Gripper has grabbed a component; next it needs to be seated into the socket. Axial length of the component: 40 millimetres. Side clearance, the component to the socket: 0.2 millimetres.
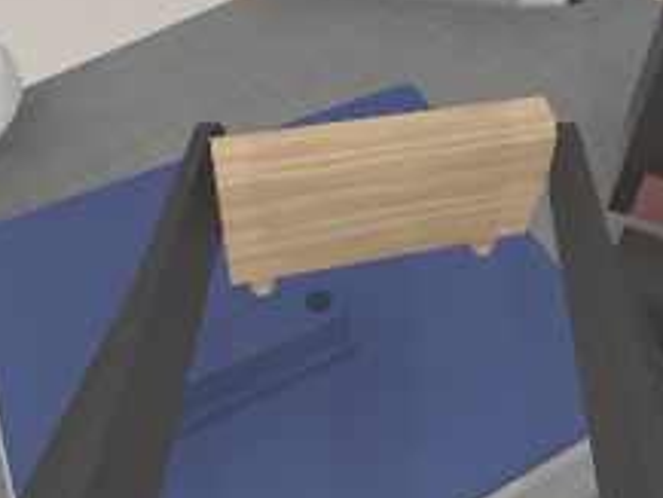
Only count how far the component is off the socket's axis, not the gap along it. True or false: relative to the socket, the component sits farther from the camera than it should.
True

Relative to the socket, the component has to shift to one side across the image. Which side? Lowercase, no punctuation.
left

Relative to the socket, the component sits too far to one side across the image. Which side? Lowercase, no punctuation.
right

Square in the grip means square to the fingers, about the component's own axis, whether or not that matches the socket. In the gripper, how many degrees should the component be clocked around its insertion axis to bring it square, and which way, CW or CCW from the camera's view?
16° CW

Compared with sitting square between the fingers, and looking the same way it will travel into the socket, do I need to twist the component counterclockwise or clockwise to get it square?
clockwise

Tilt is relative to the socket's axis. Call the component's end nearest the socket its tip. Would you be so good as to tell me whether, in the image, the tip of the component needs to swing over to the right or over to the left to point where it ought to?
It needs to swing 4° over to the right.

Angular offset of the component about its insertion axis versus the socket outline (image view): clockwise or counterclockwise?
clockwise

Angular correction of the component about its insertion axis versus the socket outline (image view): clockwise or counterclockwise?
counterclockwise

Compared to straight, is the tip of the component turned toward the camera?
No
